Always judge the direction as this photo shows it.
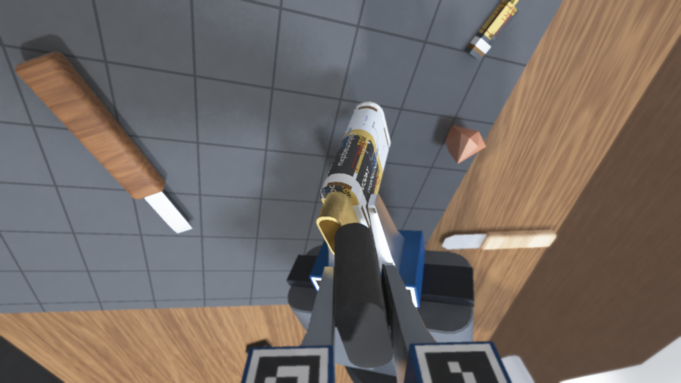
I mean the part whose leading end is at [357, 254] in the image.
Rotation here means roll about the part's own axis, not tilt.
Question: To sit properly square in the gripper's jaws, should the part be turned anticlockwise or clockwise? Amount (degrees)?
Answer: Clockwise, 12°
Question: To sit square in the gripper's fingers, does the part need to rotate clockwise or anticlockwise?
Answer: Clockwise
